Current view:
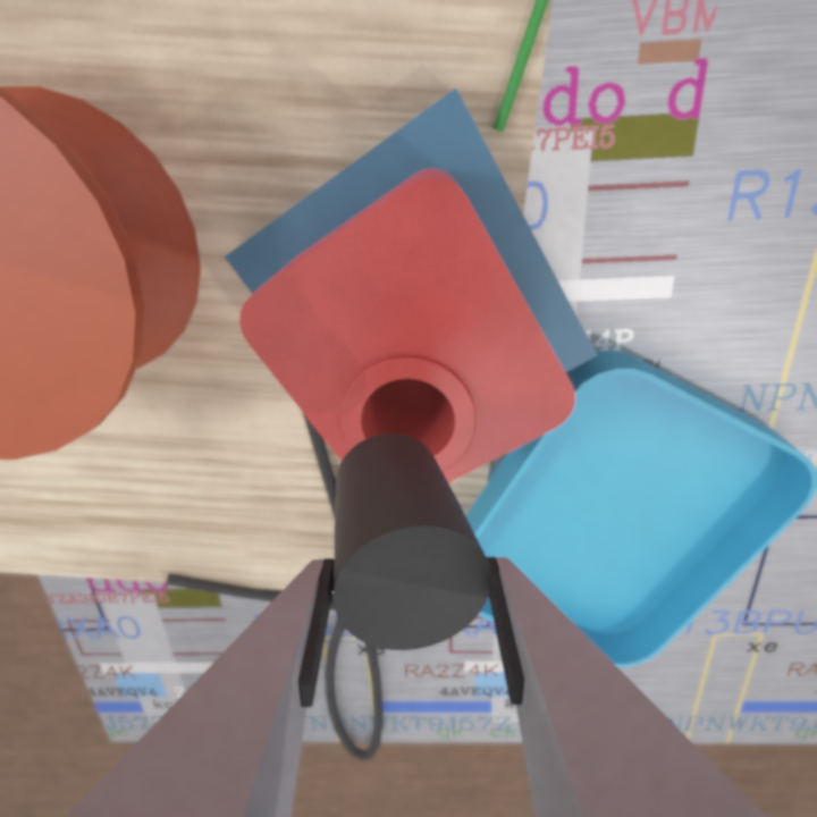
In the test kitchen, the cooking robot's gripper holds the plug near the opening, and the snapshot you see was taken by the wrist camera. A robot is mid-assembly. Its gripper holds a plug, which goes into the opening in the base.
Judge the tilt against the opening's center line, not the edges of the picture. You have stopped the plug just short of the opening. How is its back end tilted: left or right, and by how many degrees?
Right, 11°
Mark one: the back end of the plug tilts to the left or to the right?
right
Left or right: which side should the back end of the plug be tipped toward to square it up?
Left
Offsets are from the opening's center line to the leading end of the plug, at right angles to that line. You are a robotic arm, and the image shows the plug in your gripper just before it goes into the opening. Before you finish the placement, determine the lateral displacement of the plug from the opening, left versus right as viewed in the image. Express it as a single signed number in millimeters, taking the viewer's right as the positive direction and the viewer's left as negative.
-3.9 mm
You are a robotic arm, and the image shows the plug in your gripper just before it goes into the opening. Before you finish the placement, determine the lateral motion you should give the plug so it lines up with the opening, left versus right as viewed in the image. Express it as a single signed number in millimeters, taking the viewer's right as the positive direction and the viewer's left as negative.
+3.9 mm
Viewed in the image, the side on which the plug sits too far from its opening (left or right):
Left
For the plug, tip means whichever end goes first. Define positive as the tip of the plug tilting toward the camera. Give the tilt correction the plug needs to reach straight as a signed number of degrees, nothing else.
2
